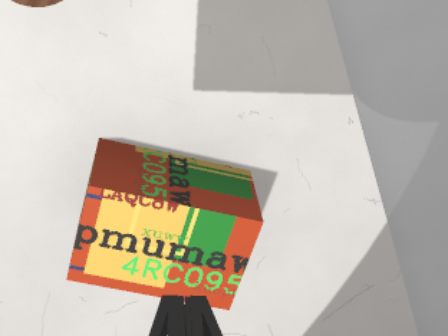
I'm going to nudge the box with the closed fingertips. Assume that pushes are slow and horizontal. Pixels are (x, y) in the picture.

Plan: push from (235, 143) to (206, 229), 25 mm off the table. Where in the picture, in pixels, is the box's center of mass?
(163, 222)

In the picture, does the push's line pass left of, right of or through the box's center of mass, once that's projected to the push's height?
Right of it

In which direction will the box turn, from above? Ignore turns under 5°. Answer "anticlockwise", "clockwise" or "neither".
clockwise
